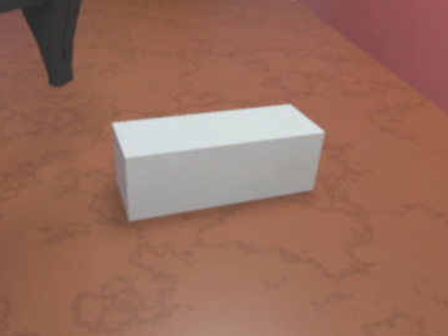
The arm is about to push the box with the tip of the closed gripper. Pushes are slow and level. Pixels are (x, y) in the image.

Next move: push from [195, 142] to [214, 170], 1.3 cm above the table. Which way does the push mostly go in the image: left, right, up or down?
down

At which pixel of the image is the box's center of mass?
[216, 157]

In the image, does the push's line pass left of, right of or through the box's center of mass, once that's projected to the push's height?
Through it

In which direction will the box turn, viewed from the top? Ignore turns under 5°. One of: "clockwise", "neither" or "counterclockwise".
neither
